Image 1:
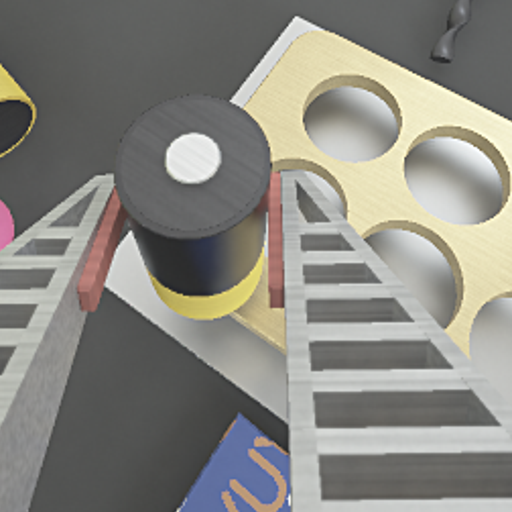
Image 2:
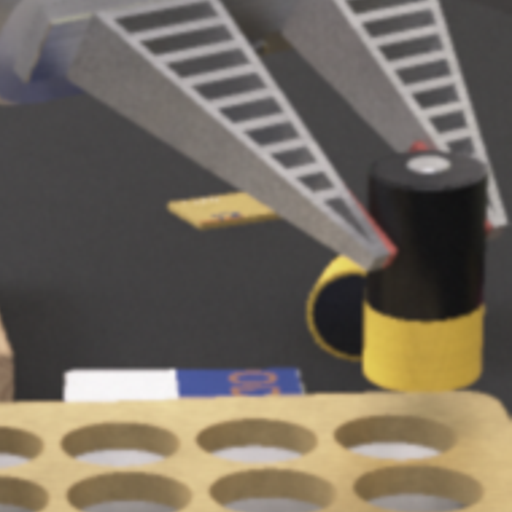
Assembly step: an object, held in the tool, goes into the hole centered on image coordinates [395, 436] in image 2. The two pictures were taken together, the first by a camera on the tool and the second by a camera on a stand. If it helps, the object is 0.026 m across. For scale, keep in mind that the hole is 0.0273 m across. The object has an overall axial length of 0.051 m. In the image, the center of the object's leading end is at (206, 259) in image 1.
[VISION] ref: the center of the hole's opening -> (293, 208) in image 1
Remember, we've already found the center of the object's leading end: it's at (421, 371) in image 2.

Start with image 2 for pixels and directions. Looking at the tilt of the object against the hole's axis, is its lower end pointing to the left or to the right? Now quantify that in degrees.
right, 1°

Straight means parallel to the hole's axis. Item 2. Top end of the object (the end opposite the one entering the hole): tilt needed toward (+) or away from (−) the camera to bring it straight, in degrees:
-4°

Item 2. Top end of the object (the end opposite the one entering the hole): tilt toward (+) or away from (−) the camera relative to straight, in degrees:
4°

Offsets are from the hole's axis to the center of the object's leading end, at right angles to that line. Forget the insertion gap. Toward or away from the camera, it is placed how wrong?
Too far away from the camera
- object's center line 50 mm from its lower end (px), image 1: (193, 160)
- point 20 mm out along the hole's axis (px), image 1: (294, 177)
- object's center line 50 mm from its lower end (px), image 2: (428, 168)
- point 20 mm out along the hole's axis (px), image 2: (399, 353)
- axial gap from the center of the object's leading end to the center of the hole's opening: 0.7 cm
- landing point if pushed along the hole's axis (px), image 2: (420, 399)
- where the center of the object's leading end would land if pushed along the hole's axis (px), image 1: (209, 267)

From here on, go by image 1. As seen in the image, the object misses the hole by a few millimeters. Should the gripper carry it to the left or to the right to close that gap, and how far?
To the right, 22 mm

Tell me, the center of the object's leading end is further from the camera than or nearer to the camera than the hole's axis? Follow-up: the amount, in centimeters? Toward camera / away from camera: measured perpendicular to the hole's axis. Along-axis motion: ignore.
nearer, 1.1 cm

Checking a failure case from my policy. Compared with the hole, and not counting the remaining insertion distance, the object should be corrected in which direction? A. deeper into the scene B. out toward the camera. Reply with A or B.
A
